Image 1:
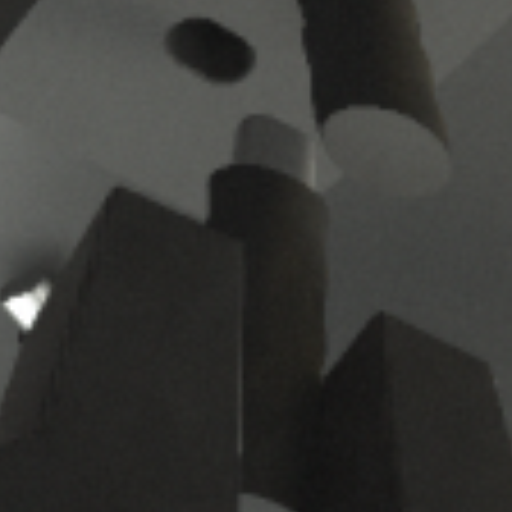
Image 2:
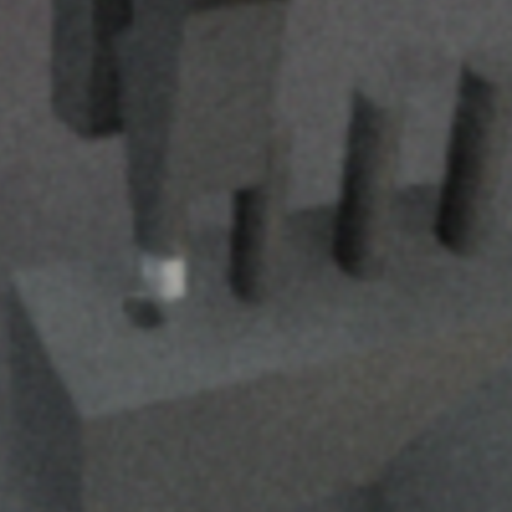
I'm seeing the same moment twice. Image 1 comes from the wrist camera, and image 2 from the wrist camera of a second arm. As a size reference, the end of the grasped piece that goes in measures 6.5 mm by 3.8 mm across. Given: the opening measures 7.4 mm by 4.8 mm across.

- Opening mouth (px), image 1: [210, 51]
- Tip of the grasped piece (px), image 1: [274, 139]
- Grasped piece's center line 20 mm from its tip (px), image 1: [260, 330]
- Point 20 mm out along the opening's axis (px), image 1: [220, 218]
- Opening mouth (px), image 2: [143, 311]
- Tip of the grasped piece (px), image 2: [165, 286]
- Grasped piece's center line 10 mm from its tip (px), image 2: [159, 223]
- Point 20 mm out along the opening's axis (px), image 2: [147, 192]
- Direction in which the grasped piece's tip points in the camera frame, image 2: [0.15, 0.81, 0.56]
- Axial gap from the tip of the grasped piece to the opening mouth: 8.3 mm
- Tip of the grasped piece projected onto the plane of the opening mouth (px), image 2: [163, 333]
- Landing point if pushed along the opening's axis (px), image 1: [267, 76]
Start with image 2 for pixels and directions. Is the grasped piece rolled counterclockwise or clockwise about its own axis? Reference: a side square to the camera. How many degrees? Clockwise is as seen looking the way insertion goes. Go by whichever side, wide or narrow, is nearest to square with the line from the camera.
Hard to tell from this view: somewhere between 16° counterclockwise and 56° counterclockwise. I'd look again from closer, or from another side.
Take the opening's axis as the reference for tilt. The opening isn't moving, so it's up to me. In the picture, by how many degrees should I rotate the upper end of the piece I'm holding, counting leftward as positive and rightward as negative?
-6°
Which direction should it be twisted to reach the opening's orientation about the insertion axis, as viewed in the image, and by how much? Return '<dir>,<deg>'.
clockwise,8
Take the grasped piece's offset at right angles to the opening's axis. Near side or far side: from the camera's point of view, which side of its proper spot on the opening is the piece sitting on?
Near side
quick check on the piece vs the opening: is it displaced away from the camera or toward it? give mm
toward the camera, 4.6 mm
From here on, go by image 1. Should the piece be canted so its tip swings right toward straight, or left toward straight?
Left
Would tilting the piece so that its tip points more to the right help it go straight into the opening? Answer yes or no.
no
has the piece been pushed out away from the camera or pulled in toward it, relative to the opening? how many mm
pushed out away from the camera, 3.0 mm
